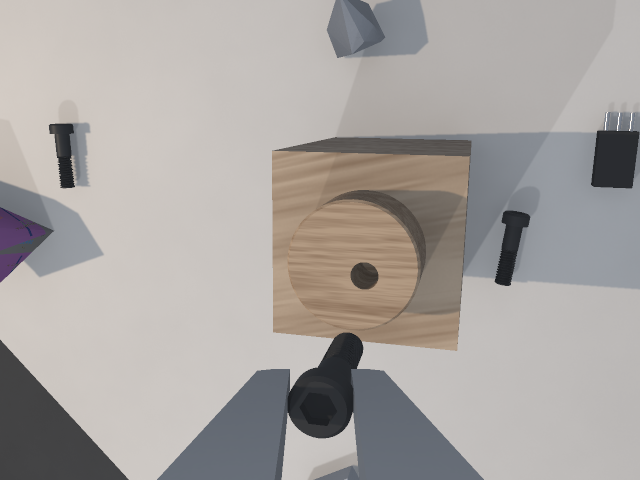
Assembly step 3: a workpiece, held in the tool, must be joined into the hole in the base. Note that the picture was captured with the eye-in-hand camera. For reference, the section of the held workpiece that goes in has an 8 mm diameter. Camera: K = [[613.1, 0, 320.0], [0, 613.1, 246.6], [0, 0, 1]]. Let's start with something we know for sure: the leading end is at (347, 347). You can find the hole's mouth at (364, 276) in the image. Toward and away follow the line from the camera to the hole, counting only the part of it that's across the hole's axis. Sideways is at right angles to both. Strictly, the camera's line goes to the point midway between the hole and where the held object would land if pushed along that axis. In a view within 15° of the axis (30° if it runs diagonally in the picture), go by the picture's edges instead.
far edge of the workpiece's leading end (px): (339, 360)
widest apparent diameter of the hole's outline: 28 px
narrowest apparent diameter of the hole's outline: 27 px
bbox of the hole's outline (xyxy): [350, 262, 378, 289]
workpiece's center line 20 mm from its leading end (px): (332, 378)
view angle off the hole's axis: 18°
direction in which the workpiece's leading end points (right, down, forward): [0.20, -0.17, 0.97]
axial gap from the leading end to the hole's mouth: 4.47 cm
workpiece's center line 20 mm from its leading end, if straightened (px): (328, 382)
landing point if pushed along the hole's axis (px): (376, 293)
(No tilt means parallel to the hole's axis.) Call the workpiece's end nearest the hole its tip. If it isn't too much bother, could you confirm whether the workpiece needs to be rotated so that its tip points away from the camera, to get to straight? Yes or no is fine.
No
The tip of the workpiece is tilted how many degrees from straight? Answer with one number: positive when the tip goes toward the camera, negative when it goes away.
-4°
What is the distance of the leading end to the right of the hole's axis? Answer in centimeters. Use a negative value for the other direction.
0.59
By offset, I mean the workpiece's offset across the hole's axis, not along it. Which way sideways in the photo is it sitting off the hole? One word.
right
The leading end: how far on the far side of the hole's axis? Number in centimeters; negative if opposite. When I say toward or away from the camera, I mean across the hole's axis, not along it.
0.30
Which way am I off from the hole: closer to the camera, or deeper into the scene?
Deeper into the scene.
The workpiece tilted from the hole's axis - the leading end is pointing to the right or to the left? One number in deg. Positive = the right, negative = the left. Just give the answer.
-1
